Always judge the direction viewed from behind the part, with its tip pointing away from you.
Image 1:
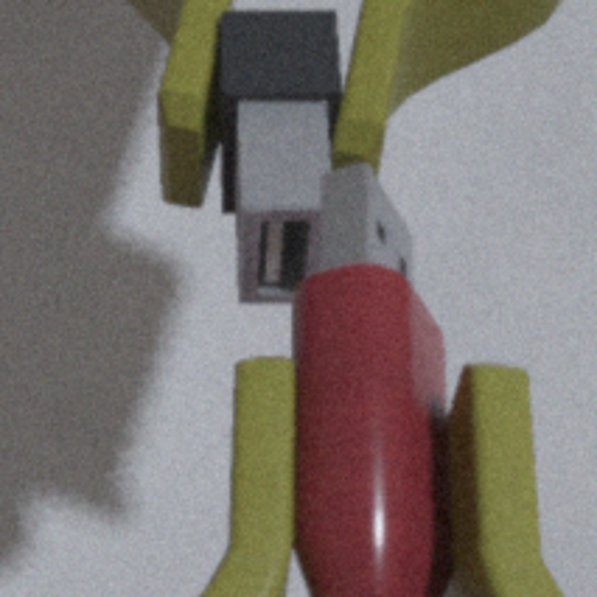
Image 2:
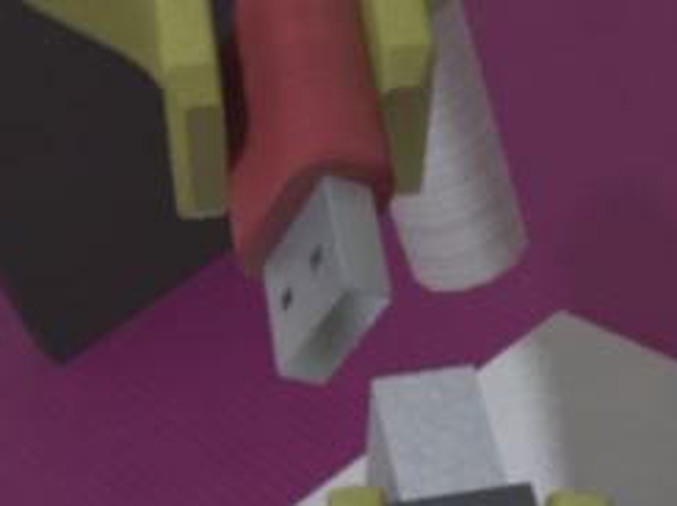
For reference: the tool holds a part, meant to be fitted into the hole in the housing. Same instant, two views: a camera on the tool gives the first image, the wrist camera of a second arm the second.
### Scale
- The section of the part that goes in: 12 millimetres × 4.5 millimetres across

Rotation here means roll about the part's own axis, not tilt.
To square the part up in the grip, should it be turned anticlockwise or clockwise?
clockwise
